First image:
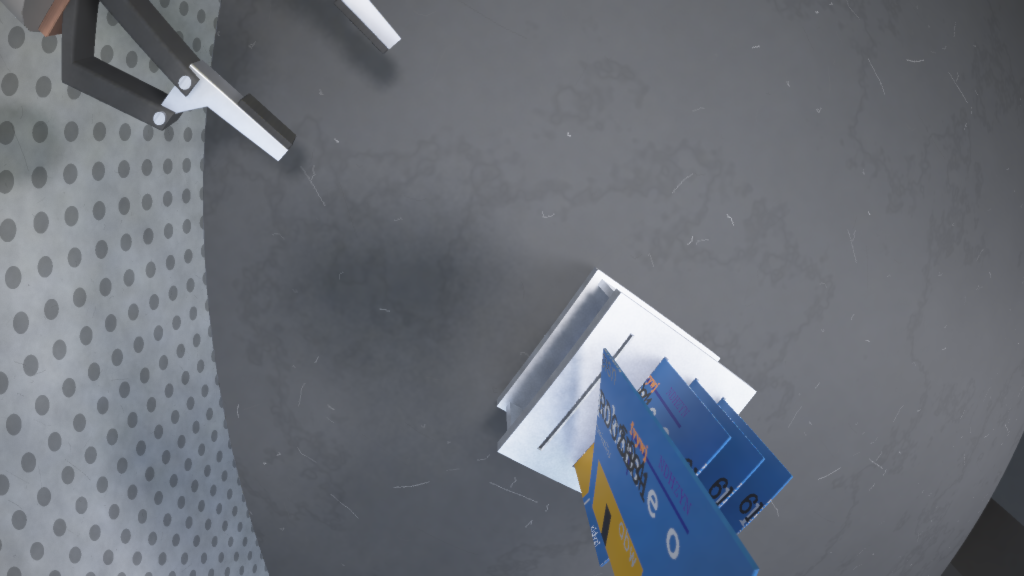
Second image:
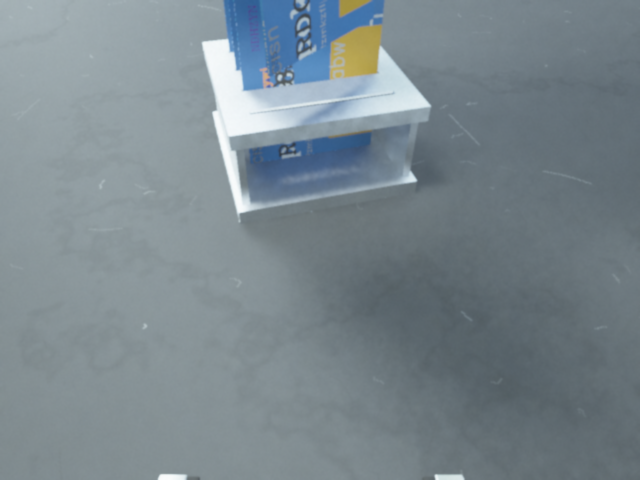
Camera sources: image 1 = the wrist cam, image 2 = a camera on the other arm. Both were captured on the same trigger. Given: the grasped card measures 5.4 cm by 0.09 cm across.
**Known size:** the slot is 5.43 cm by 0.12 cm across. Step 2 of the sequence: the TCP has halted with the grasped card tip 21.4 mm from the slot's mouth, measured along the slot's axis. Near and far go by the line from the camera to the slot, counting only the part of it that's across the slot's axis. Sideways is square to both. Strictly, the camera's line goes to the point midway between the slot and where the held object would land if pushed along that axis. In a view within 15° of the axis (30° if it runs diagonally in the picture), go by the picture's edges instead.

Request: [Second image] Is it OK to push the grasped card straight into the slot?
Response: No. Tilt the grasped card's back end 2° right, pivoting on its tip. Turn it 34° clockwise, as seen from its back end. Then slide it straight in.
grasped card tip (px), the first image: (597, 427)
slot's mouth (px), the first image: (584, 395)
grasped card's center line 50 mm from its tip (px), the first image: (646, 537)
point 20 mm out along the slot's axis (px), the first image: (596, 425)
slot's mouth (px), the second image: (323, 102)
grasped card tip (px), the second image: (324, 45)
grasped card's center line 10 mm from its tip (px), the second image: (324, 15)
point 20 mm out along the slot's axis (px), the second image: (324, 49)
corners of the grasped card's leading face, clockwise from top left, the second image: (270, 75), (369, 19), (371, 20), (273, 75)
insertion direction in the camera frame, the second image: [0.00, 0.71, 0.70]
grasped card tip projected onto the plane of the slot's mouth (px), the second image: (323, 102)
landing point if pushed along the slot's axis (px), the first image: (584, 395)
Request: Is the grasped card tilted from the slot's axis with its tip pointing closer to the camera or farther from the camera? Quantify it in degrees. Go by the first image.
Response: farther, 1°
